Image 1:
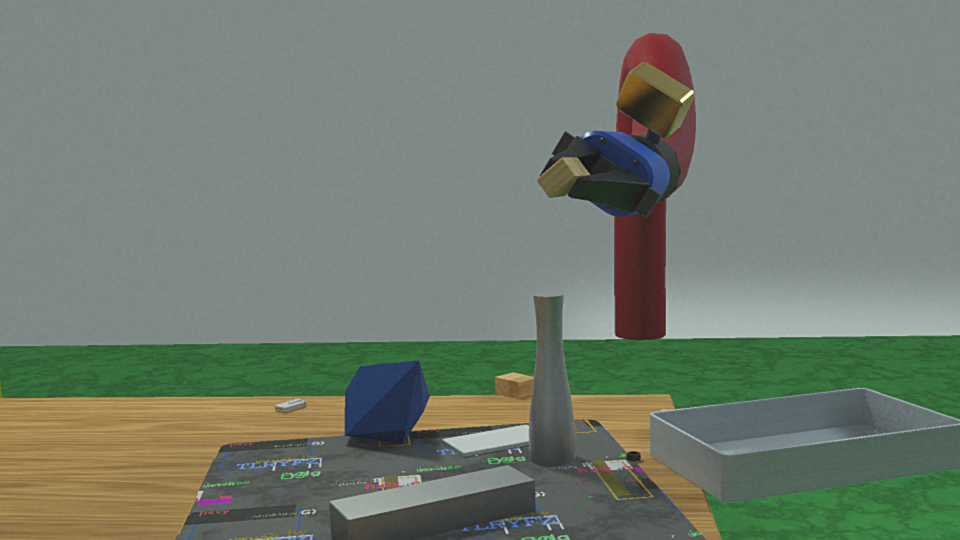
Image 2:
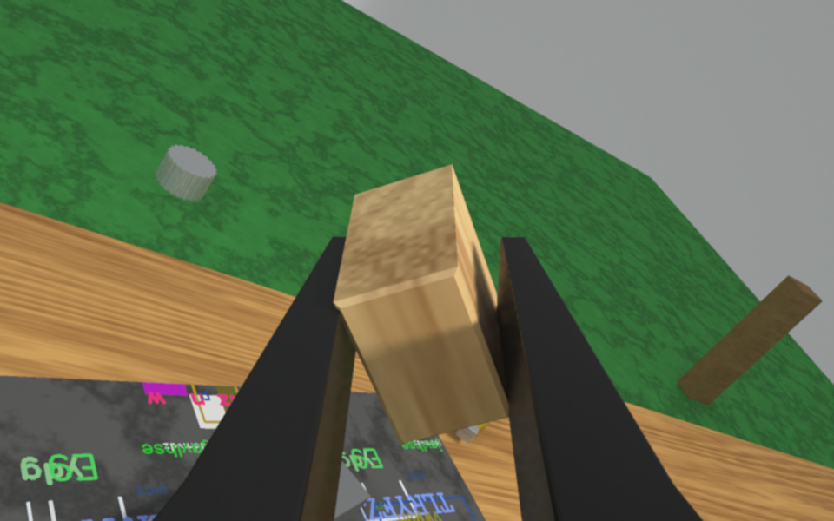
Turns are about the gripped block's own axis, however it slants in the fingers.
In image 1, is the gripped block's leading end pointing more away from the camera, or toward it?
Toward
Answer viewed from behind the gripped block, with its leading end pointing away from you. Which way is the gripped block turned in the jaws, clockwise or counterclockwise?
Counterclockwise
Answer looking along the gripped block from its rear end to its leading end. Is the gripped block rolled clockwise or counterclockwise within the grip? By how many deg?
19° counterclockwise
